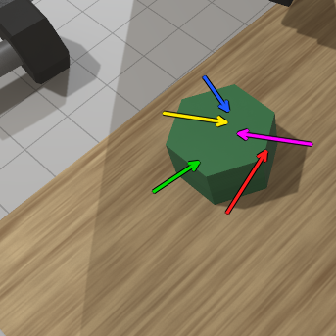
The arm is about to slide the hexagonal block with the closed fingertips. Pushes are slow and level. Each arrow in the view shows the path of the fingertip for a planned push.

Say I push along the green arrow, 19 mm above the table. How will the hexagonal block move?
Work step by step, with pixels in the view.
The push goes from [153, 191] to [197, 162].
In the view, it goes mostly right.
The center of mass is at [224, 144].
The push's line passes through the center of mass.
Pushing right, through the center of mass, slides it with almost no turn.
Answer: It slides along with almost no turn.
